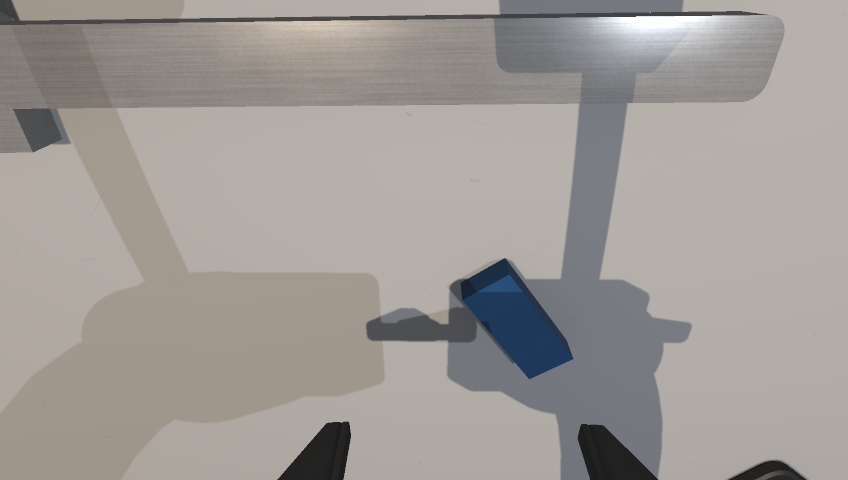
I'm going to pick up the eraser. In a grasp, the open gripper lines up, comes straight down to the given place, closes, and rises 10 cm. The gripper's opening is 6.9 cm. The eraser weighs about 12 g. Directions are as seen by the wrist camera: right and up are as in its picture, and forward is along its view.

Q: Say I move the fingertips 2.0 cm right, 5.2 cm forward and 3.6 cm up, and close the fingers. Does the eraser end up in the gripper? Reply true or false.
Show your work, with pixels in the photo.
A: Open fingertips: (418, 291) and (584, 291)
Their height above the table: 0.5 cm
Way in: clear.
The fingers overlap it by 0.7 cm from their tips.
Width at the pads: 2.8 cm
Once gripped, the pads press on it about 10° from head-on.
Weight: about 12 g
Center of mass: (517, 321), 1.9 cm horizontally from the middle of where it's gripped
The pads can hold that.
Answer: true

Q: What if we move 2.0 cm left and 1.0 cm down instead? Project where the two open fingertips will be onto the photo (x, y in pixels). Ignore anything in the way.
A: (285, 460) and (513, 463)

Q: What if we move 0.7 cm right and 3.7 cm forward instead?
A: (383, 388) and (563, 390)
